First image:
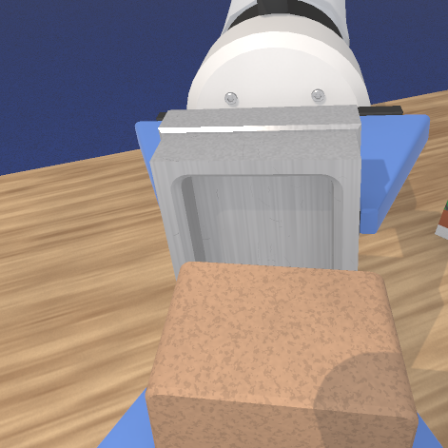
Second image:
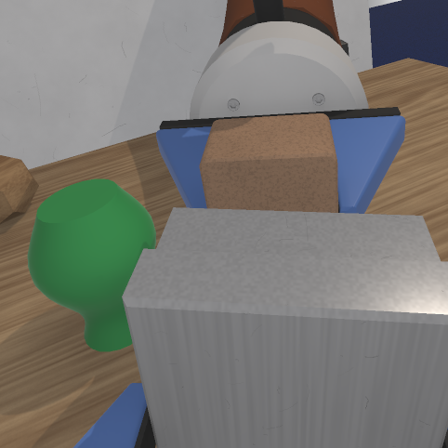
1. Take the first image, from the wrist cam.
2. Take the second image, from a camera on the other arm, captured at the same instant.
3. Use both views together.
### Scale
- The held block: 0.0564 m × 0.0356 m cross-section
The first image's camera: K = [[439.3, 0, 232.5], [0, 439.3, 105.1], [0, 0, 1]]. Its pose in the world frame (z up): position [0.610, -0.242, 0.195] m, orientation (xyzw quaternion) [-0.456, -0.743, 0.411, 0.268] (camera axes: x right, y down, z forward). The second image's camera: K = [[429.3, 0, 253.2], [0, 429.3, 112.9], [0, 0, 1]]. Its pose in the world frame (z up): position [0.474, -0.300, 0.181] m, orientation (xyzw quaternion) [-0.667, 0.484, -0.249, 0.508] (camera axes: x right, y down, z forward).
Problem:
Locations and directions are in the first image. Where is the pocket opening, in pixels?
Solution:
(262, 271)
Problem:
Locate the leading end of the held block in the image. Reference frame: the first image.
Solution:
(277, 367)
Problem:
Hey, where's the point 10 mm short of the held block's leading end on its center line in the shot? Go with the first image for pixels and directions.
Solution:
(276, 420)
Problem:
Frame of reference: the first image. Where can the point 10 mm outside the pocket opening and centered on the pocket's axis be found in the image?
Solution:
(259, 304)
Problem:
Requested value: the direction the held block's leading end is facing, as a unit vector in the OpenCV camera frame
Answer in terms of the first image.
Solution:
[0.11, -0.44, 0.89]
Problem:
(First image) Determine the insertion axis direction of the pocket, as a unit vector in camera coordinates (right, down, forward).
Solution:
[0.13, -0.46, 0.88]
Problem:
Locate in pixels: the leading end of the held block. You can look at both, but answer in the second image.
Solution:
(275, 241)
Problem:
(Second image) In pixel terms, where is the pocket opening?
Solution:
(293, 332)
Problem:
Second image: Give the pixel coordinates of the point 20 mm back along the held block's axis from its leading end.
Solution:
(276, 197)
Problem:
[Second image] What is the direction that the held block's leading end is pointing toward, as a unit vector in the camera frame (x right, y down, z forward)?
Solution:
[-0.06, 0.45, -0.89]
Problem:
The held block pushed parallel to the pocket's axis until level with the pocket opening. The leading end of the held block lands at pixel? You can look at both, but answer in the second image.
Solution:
(269, 323)
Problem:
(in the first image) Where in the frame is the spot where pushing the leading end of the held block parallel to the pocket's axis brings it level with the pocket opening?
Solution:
(282, 265)
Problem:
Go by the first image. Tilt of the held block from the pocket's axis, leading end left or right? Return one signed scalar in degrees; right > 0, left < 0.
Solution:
-1
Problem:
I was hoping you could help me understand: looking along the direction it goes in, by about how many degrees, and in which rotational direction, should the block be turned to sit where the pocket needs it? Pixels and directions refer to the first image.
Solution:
4° counterclockwise
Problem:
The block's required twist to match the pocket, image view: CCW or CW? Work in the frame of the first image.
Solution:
CCW
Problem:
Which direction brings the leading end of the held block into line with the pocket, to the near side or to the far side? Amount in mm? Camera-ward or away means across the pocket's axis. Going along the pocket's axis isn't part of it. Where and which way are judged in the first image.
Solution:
far side, 2.9 mm
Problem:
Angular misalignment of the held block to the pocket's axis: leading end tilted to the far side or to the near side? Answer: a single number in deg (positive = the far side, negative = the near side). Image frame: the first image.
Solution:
1
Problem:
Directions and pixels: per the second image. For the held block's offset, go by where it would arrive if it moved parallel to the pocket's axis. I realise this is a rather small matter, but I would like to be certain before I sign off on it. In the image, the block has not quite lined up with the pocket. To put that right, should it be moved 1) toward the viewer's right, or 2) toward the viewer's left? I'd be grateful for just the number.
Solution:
1
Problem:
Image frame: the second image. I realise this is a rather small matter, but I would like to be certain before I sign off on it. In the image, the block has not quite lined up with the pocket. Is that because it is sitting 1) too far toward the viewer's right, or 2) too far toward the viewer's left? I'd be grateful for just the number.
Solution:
2
